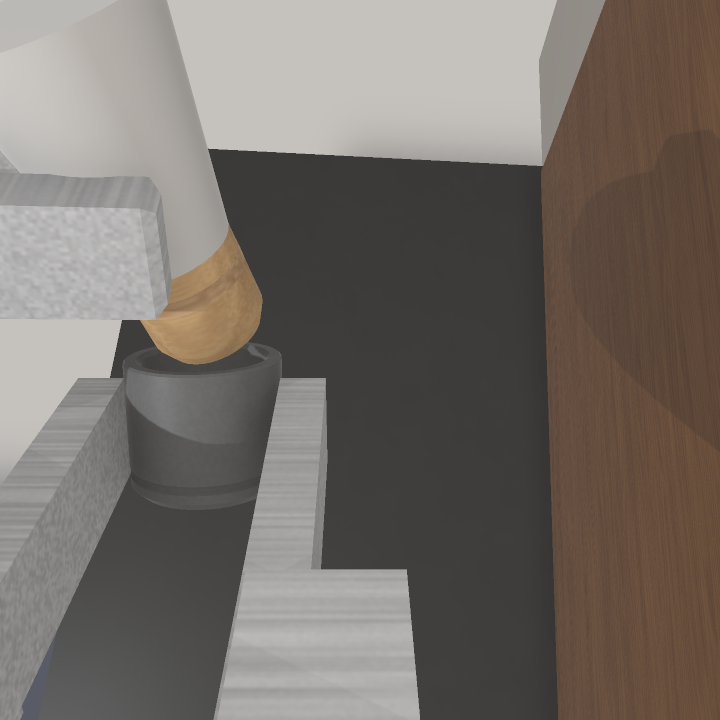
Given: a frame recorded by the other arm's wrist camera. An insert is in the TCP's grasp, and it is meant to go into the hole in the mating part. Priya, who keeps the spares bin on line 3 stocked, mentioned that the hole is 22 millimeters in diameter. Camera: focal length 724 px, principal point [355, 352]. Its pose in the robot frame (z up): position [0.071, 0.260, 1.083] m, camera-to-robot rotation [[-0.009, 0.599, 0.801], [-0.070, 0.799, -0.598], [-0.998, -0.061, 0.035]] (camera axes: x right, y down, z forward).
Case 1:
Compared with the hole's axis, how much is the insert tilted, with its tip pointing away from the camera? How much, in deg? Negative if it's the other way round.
27
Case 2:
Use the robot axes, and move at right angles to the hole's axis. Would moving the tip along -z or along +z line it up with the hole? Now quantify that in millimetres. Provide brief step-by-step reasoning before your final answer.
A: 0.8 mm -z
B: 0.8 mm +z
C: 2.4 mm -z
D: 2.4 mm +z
Move right ≈ -2.2 mm, along [0.12, -0.22, -0.97]
Move farther from the camera ≈ 0.9 mm, along [0.64, -0.73, 0.25]
z: -2.2 × -0.97 + 0.9 × 0.25 = 2.4 mm
Answer: D
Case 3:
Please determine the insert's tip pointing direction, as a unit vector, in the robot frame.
[0.94, 0.16, -0.29]
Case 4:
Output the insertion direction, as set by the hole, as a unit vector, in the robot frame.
[0.76, 0.65, -0.05]
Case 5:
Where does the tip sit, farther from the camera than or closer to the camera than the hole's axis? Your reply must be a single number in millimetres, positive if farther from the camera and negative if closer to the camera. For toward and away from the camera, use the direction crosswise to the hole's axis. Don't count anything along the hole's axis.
-0.9
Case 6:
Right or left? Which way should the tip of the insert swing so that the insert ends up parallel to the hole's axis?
left
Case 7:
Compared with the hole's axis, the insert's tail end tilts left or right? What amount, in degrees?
21° left
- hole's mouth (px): [203, 356]
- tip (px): [215, 330]
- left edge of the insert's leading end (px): [170, 345]
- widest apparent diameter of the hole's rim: 125 px
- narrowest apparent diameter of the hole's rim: 27 px
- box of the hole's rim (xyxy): [140, 343, 265, 371]
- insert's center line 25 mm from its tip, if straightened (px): [208, 185]
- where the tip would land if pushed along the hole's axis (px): [216, 356]
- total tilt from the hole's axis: 33°
